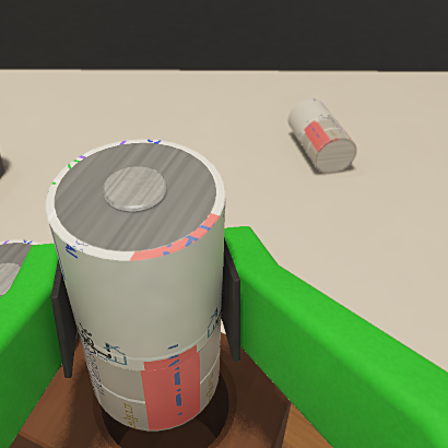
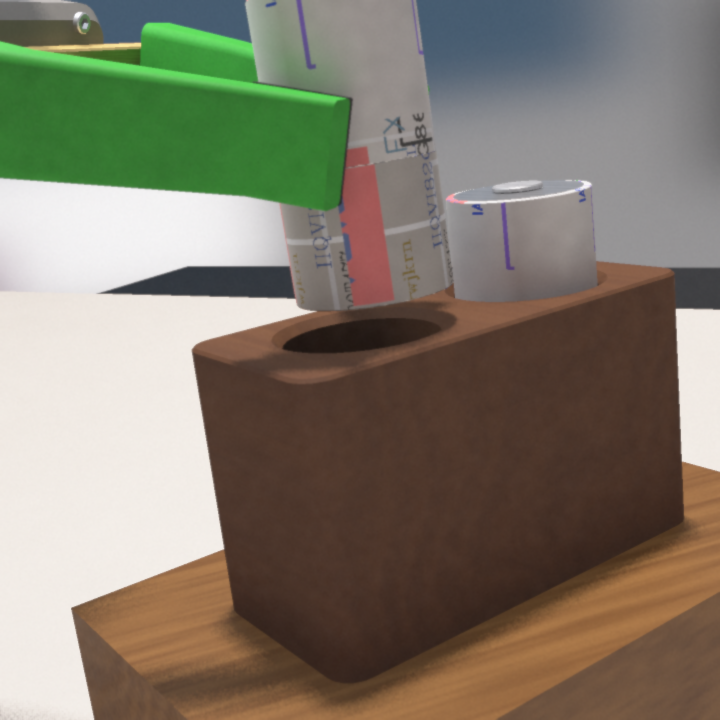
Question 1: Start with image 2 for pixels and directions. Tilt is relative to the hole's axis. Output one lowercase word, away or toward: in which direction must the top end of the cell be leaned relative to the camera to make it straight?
toward
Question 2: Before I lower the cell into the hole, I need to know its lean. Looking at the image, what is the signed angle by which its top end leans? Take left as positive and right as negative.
2.0°
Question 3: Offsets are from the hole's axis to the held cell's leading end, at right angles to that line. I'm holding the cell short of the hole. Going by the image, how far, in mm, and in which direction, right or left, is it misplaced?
3.9 mm, right
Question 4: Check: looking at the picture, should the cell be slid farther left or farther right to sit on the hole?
Farther left
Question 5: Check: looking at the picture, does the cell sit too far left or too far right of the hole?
Too far right
